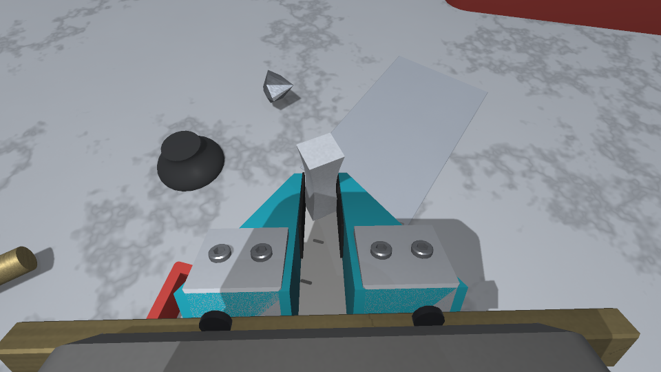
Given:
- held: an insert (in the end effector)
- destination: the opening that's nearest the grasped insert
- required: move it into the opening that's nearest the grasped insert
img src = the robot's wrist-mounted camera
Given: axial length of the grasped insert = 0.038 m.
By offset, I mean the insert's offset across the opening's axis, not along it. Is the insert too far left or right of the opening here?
right
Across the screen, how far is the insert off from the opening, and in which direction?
1.3 mm to the right
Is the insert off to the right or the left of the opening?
It's off to the right.
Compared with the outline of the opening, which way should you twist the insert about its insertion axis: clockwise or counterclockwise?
Twist it clockwise.
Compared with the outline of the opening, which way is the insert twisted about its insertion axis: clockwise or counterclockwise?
It's twisted counterclockwise.
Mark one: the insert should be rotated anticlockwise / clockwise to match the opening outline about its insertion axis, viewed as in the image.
clockwise
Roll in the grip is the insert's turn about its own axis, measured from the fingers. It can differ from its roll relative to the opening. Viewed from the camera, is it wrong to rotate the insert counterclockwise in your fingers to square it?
Yes
